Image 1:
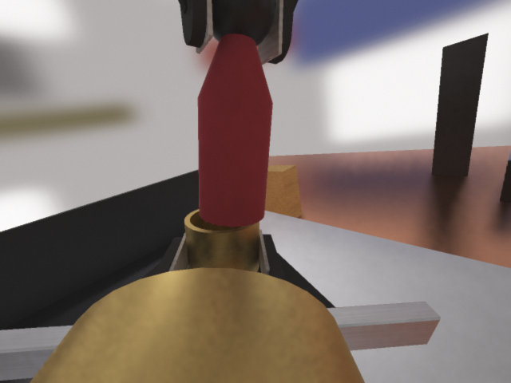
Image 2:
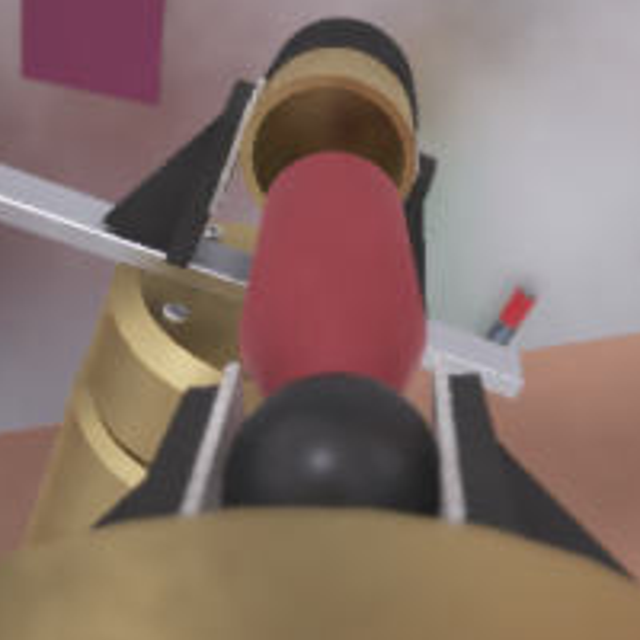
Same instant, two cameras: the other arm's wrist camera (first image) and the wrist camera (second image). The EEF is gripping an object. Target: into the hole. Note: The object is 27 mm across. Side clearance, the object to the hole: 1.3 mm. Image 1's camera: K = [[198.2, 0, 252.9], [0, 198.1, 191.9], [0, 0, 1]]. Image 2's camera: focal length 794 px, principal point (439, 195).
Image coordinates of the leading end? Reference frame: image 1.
(232, 213)
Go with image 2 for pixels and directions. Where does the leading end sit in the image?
(333, 216)
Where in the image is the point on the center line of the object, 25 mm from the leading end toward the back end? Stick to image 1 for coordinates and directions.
(234, 153)
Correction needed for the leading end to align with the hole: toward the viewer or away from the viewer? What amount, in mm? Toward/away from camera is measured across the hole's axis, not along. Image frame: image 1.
9 mm away
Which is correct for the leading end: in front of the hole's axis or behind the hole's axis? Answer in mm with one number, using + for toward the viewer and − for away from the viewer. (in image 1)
9
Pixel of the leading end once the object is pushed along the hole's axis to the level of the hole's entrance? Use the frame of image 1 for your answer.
(232, 223)
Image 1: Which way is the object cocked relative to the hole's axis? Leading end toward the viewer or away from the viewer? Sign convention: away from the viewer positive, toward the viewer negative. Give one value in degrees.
0
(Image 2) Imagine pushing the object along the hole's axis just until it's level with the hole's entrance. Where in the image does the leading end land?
(335, 207)
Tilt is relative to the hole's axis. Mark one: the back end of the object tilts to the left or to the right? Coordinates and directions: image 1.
right
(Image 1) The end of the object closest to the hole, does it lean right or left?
It leans left.
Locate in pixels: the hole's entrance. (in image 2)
(328, 160)
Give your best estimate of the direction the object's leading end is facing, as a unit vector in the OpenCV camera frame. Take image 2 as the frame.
[-0.12, -0.38, 0.92]
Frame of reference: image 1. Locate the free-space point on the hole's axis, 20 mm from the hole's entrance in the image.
(220, 174)
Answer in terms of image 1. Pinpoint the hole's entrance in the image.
(222, 216)
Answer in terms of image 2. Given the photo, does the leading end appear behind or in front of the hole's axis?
Behind
